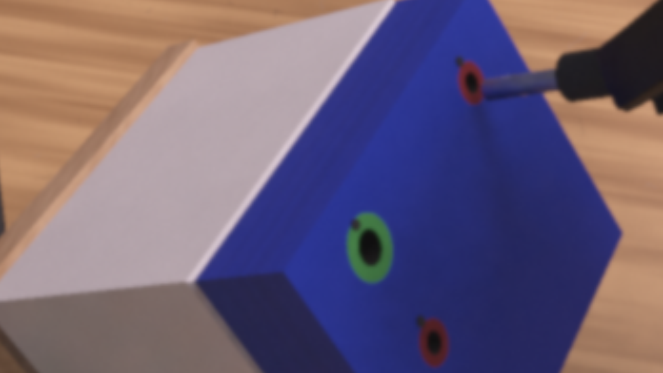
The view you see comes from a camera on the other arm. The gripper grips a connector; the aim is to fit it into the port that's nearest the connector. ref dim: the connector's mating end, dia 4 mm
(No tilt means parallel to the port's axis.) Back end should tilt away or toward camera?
away

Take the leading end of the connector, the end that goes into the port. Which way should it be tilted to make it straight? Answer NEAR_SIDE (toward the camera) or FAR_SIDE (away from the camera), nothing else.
NEAR_SIDE

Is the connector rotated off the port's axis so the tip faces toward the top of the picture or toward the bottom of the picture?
Up
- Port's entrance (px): (471, 83)
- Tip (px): (485, 90)
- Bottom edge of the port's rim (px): (473, 94)
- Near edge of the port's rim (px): (464, 84)
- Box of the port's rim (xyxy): [464, 71, 478, 94]
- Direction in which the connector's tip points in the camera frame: [-0.73, 0.13, 0.68]
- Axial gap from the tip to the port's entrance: 3 mm
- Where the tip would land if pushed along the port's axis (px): (473, 92)
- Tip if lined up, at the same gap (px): (483, 80)
